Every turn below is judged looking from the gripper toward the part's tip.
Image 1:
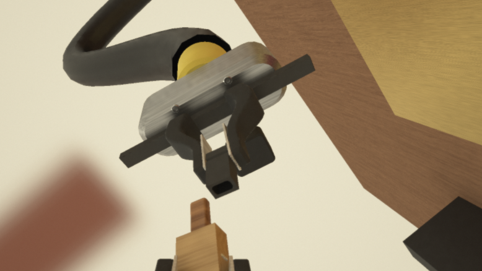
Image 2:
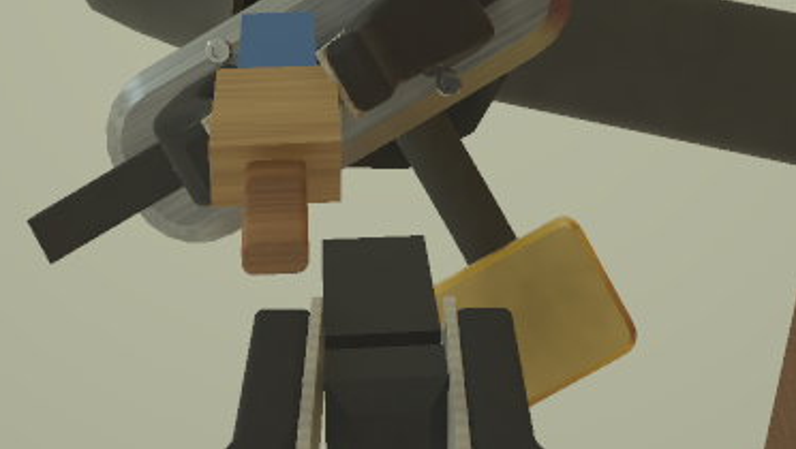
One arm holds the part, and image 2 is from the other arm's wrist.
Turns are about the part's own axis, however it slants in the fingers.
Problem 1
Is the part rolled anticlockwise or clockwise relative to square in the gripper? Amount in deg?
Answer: anticlockwise, 31°
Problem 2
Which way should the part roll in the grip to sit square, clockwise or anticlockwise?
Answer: clockwise
